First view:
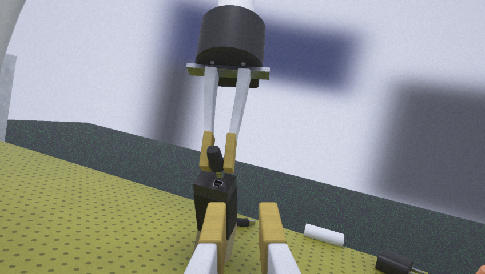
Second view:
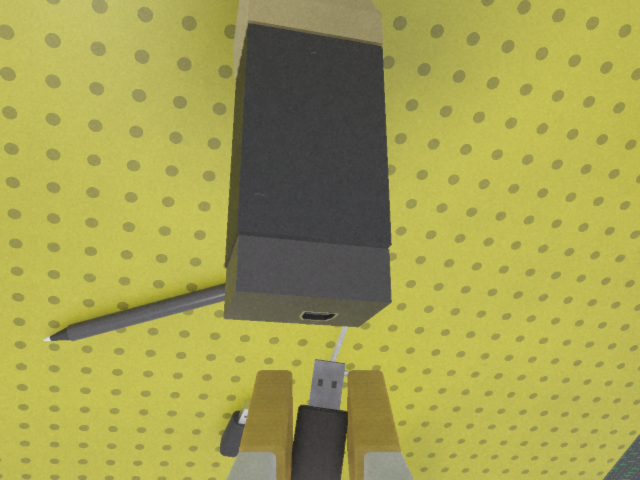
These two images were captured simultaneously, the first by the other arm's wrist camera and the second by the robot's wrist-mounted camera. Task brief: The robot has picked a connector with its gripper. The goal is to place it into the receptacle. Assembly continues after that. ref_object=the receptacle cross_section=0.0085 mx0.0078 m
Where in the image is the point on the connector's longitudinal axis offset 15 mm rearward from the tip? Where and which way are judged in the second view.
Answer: [322, 420]
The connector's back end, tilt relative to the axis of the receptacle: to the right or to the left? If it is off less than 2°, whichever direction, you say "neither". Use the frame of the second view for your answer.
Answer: left
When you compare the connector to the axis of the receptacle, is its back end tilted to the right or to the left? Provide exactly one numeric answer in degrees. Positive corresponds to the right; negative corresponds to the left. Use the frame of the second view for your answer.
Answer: -8.0
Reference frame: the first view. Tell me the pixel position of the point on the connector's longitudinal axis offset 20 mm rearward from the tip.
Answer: [216, 162]
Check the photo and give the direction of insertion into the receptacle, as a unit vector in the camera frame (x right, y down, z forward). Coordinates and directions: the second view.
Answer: [0.00, -0.93, 0.37]
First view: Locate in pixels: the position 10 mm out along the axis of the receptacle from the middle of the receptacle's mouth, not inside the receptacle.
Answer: [217, 176]
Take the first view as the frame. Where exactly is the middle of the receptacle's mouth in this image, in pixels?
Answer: [217, 183]
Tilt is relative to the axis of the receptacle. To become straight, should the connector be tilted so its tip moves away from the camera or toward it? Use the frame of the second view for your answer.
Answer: It should be tilted so its tip moves away from the camera.
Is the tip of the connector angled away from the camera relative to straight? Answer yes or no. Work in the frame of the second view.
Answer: no
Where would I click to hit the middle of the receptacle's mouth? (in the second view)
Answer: [317, 316]
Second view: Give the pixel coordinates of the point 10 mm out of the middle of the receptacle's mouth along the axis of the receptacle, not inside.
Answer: [317, 353]
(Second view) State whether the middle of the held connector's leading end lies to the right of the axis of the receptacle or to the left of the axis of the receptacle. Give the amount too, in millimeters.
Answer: 3.4 mm right
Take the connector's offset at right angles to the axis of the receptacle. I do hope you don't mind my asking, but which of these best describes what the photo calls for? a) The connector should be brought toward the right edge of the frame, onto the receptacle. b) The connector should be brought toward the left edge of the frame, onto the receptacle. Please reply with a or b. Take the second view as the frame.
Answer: b
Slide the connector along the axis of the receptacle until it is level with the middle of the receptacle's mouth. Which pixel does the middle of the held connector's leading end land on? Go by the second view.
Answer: [329, 316]
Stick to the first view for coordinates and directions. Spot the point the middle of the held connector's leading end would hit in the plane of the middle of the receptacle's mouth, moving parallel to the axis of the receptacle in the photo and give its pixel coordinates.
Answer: [220, 183]
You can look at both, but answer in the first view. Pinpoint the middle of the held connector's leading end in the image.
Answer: [220, 175]
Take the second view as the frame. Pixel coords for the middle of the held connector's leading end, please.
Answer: [330, 361]
